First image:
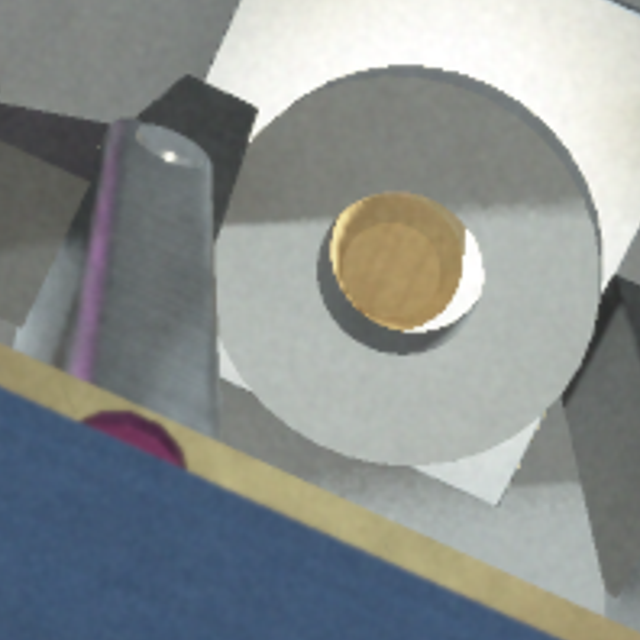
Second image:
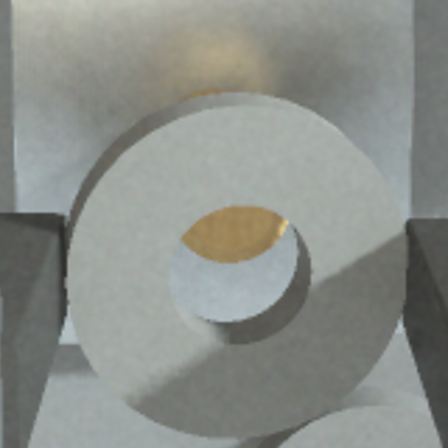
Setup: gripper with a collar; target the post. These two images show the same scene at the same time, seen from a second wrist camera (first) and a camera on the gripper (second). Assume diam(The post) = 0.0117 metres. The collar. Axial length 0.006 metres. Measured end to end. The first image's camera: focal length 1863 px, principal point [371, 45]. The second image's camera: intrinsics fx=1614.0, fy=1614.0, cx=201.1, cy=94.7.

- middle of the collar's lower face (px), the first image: [410, 253]
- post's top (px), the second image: [231, 209]
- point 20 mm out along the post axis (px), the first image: [372, 352]

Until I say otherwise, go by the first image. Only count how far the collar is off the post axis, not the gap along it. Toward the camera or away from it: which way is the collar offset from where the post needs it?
Toward
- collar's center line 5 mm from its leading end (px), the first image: [401, 269]

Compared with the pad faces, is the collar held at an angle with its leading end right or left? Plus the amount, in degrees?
right, 9°
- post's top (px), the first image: [391, 270]
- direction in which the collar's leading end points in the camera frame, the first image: [0.16, -0.14, 0.98]
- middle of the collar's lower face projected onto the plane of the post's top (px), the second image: [226, 242]
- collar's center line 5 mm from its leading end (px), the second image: [238, 271]

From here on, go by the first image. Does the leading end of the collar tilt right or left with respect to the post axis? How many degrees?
right, 5°

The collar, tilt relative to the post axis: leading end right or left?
right
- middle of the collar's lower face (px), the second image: [229, 255]

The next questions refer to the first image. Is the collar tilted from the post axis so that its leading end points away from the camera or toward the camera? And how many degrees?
away, 1°
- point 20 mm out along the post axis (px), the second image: [249, 274]
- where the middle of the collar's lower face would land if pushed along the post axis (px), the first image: [413, 239]

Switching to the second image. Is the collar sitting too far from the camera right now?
Yes
